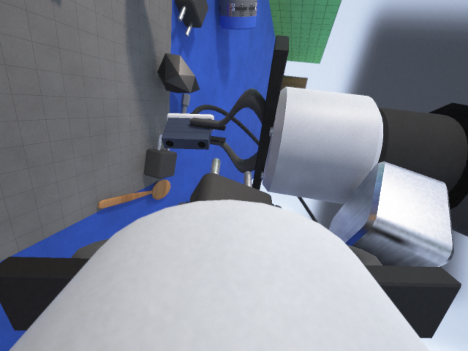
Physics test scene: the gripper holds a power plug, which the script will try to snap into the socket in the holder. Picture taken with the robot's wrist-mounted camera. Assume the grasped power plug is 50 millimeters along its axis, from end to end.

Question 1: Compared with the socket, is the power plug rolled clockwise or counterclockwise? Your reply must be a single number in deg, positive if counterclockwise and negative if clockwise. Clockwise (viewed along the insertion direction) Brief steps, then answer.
Across its tip, its midline runs from [212, 159] to [251, 174]
Matched to the socket, that would run from [211, 166] to [254, 168]
So it's rolled about 26° clockwise
Answer: -26

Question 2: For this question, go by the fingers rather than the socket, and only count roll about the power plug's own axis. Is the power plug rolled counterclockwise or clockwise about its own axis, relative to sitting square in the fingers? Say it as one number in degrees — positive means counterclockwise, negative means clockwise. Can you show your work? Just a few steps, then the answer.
Across its tip, its midline runs from [212, 159] to [251, 174]
Square in the fingers, that would run from [211, 166] to [254, 168]
So it's rolled about 26° clockwise
Answer: -26

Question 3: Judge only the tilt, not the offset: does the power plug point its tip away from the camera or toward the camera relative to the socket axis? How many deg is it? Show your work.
Tip at [232, 167]
20 mm back along its center line: [230, 197]
If it were straight, that would be at [231, 197]
The difference has a component of 0.8 px toward the camera
At about 1.24 px/mm, that's 0.8 / 1.24 = 0.6 mm
Its tail end leans asin(0.6 / 20) = 2° that way, so its tip points away from the camera
Answer: 2 degrees away

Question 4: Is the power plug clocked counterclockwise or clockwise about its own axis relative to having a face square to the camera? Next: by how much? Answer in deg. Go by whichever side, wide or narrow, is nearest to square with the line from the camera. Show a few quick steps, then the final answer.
Across its tip, its midline runs from [212, 159] to [251, 174]
Square to the camera, that would run from [211, 165] to [254, 168]
So it's rolled about 25° clockwise
Answer: 25 degrees clockwise
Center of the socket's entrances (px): [185, 144]
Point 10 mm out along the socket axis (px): [182, 155]
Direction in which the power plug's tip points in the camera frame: [0.04, -0.73, 0.68]
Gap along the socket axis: 18.3 mm
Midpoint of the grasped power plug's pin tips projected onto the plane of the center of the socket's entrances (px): [233, 144]
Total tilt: 3 degrees
